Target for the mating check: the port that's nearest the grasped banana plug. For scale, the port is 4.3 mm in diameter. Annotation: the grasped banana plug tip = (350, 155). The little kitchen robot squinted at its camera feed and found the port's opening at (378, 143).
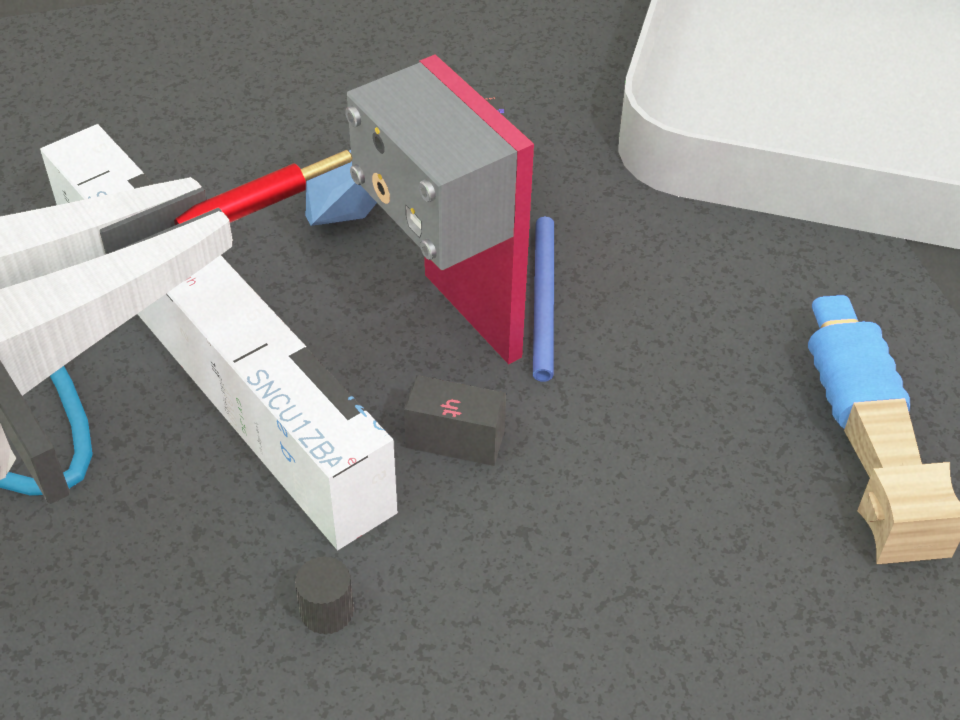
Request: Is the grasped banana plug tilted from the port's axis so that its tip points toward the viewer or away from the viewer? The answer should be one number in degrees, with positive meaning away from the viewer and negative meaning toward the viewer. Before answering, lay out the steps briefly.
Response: If it were straight, the grasped banana plug would be seen about 69° from end-on
It's seen about 68° from end-on
Its back end leans 69 - 68 = 1° toward the viewer, so its tip points away from the viewer
=> 1
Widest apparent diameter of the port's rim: 14 px
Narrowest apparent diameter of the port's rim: 5 px
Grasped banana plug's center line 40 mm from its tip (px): (234, 204)
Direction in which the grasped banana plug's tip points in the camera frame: [0.82, -0.42, 0.39]
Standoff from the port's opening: 10.4 mm
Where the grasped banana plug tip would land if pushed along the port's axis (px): (378, 143)
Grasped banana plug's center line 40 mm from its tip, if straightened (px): (234, 204)
